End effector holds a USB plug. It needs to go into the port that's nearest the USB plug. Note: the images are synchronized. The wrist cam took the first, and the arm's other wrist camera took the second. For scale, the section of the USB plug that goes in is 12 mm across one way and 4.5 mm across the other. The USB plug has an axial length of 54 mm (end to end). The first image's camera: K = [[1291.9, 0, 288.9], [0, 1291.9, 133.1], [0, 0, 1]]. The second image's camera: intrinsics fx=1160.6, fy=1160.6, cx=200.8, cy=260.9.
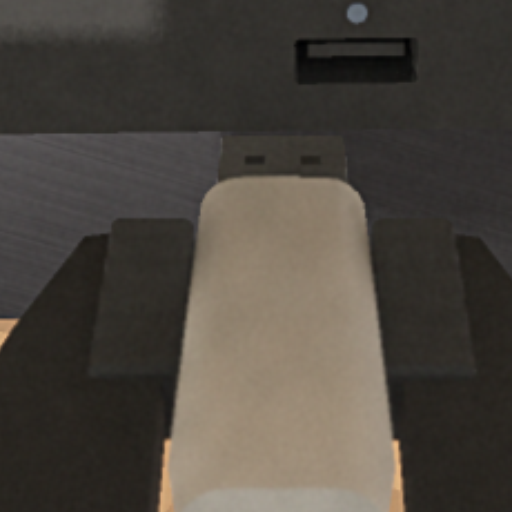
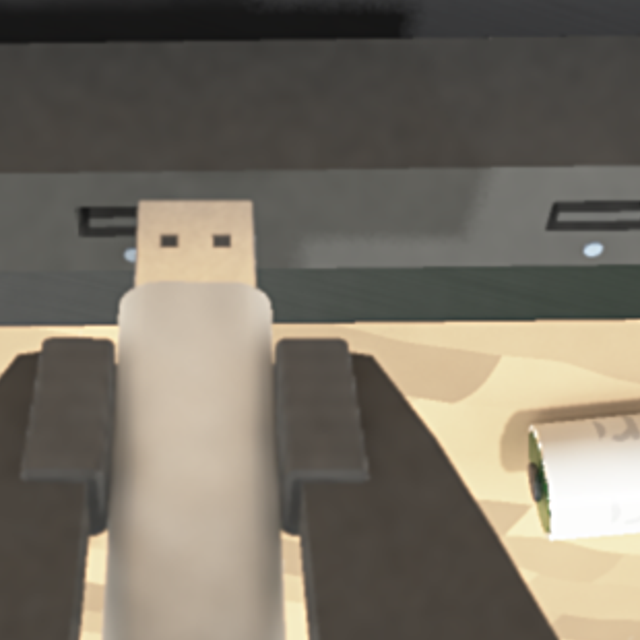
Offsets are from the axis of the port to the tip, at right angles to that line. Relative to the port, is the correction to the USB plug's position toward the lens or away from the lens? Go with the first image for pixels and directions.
Toward the lens
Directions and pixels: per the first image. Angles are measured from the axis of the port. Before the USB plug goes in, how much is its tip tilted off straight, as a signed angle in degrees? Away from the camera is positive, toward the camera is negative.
+2°
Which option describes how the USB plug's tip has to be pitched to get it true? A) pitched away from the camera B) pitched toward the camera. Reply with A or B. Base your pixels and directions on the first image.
B
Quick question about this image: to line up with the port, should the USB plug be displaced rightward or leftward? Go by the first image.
It should be displaced rightward.
